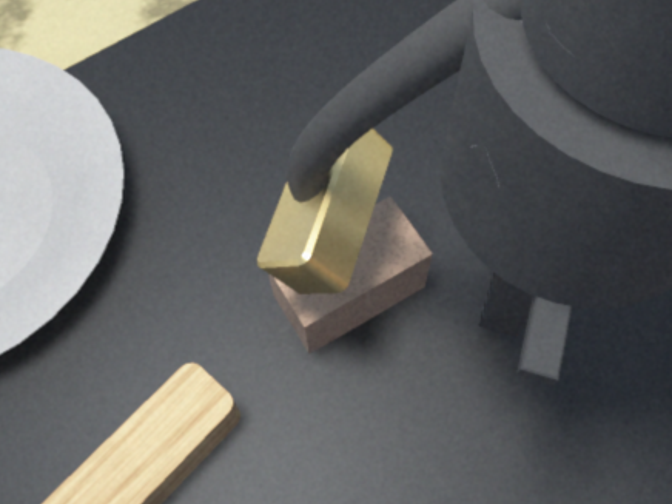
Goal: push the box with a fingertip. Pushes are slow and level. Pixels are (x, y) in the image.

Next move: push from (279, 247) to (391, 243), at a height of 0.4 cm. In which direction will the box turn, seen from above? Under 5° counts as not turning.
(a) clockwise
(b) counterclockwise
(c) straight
a
